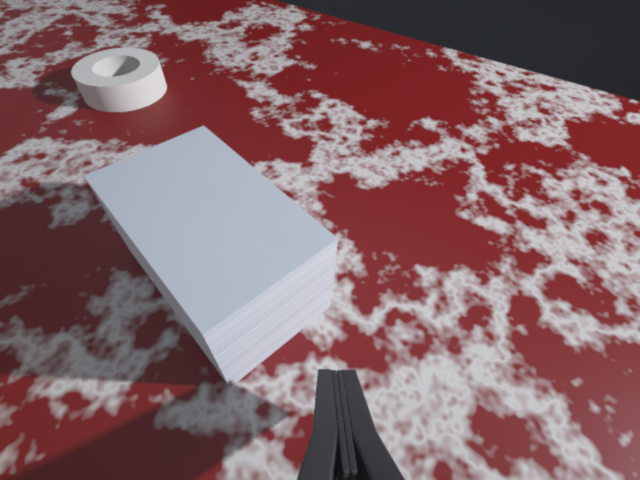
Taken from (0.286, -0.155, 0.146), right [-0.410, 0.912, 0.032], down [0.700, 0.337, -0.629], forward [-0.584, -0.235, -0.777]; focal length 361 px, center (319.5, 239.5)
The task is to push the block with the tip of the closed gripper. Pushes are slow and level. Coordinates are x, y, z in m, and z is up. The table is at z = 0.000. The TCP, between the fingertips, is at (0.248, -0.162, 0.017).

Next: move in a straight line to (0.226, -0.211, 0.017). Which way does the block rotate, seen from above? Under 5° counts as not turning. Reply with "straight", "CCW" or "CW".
straight
